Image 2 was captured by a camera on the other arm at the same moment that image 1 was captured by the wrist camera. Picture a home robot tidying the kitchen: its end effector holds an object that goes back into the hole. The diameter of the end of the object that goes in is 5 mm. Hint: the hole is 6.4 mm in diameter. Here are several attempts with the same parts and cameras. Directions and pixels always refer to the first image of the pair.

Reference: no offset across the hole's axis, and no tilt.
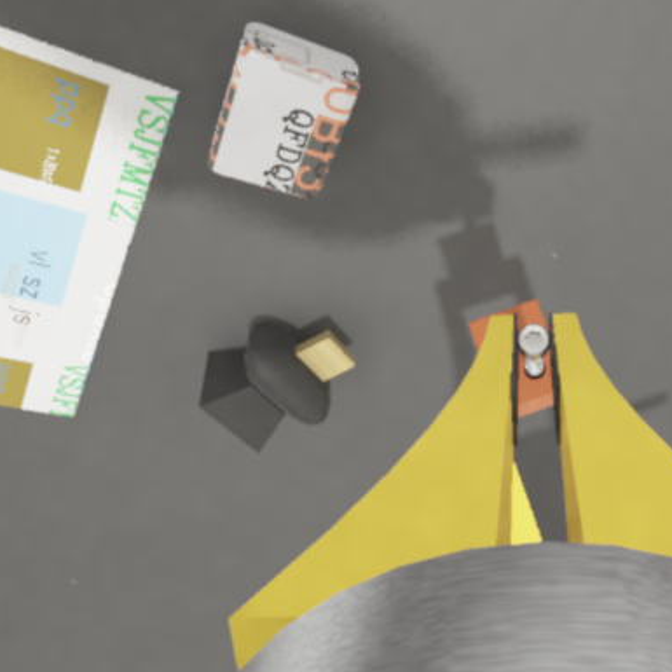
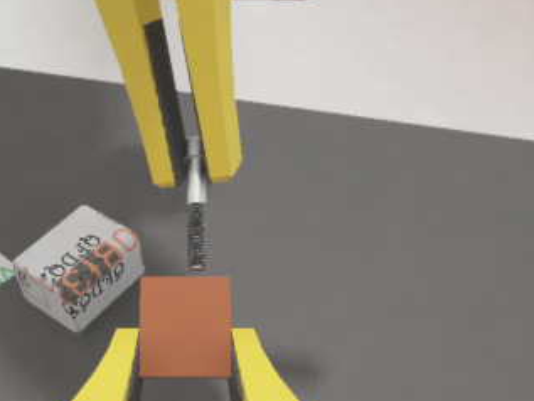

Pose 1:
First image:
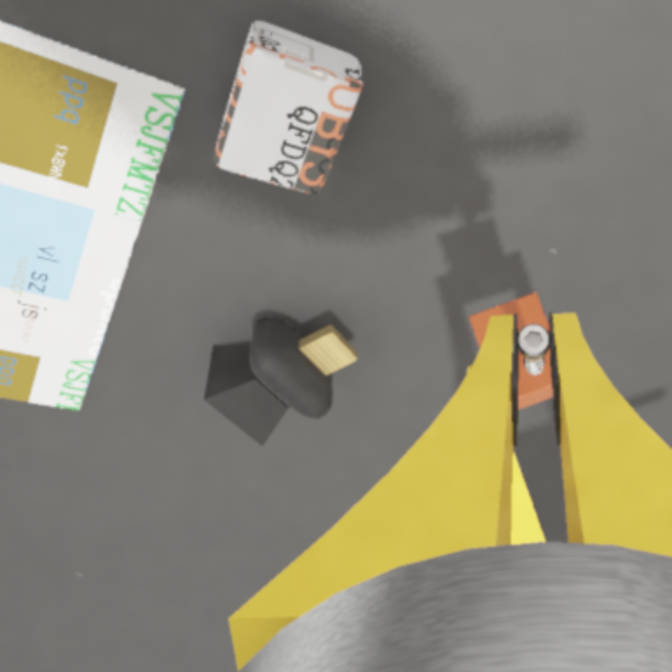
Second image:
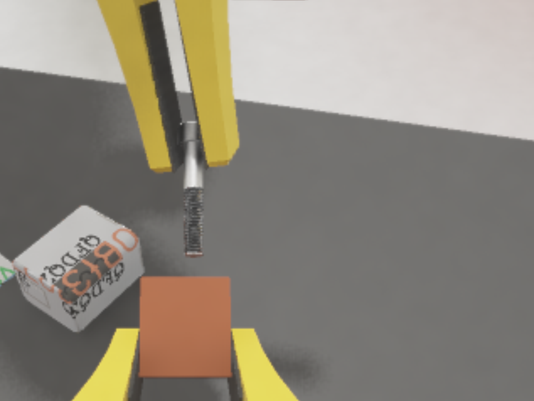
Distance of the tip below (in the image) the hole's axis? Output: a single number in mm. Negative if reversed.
3

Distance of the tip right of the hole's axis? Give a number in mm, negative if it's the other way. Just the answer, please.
0
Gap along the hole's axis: 6 mm
